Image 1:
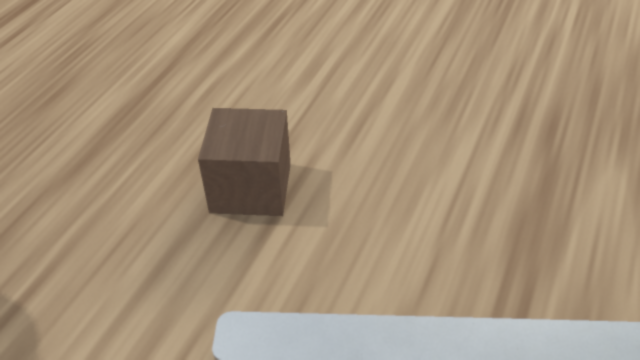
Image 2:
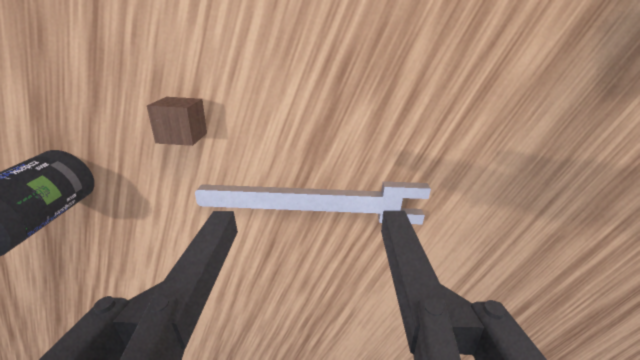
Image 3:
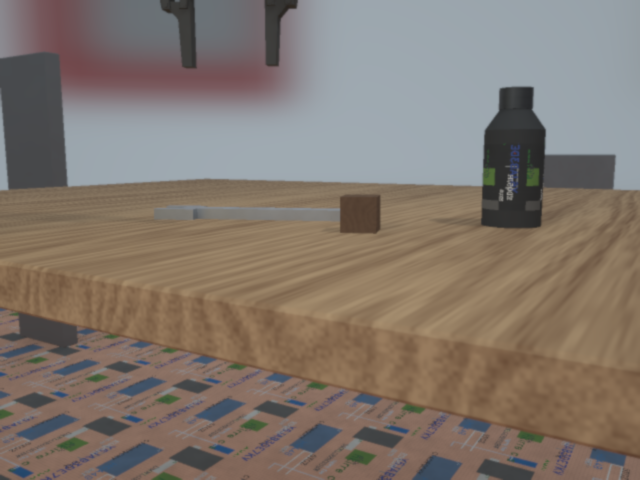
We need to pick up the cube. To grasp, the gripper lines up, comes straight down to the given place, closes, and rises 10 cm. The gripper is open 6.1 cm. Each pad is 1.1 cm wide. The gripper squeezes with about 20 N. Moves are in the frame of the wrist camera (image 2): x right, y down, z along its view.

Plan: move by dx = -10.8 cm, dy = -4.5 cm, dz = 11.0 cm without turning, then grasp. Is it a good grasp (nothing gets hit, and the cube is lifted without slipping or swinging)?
No.
